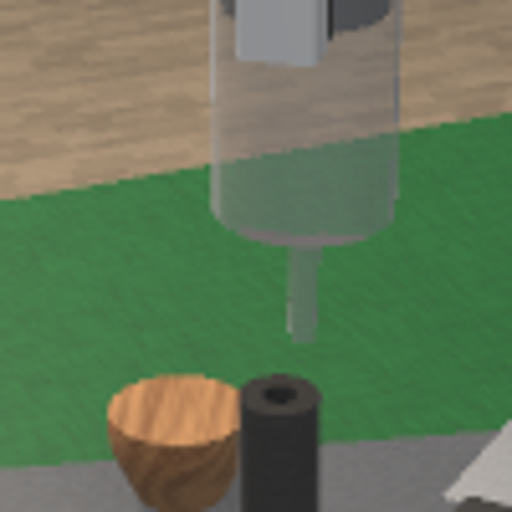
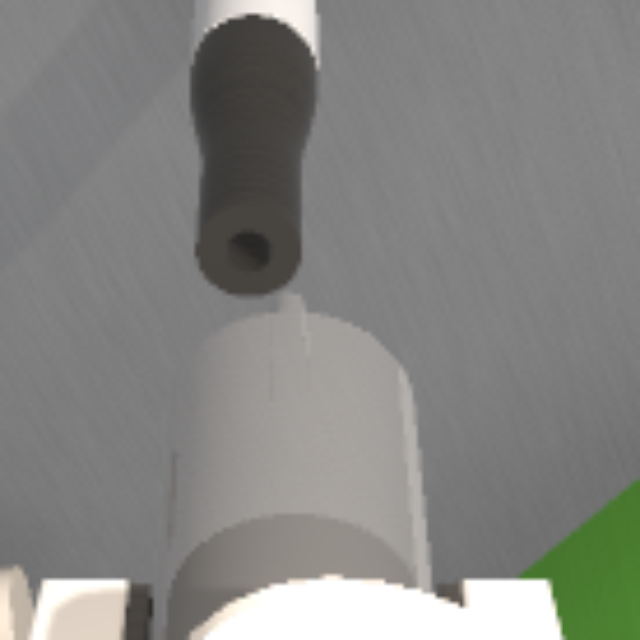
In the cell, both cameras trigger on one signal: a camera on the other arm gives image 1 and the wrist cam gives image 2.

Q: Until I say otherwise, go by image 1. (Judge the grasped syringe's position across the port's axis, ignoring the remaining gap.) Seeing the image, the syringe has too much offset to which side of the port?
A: The right
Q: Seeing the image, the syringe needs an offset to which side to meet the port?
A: The left
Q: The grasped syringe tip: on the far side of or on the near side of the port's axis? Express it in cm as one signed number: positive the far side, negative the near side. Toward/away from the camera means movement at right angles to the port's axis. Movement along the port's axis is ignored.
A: 0.4
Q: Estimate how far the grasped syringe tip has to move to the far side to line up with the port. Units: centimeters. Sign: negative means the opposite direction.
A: -0.4
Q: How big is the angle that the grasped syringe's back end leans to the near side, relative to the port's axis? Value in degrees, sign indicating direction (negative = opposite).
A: 0
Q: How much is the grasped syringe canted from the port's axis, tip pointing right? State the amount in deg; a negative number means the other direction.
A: 0
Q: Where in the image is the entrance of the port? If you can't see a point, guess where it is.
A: [279, 394]
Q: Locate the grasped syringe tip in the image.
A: [303, 337]
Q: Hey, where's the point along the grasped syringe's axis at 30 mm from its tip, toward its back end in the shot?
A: [305, 122]
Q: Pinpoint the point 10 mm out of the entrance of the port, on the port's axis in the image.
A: [279, 327]
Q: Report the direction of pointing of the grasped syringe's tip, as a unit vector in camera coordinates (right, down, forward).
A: [-0.05, 0.83, 0.55]
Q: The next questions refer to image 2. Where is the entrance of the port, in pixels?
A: [248, 251]
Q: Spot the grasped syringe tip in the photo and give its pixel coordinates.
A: [288, 306]
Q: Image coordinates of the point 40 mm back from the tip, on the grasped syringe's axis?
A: [292, 570]
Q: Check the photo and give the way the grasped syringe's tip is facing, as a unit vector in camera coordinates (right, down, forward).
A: [-0.01, -0.66, 0.75]
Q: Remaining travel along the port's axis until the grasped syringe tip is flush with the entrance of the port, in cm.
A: 0.7 cm
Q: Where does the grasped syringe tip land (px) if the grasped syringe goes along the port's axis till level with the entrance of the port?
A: [288, 270]
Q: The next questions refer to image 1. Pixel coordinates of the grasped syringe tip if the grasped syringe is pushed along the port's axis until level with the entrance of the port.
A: [302, 381]
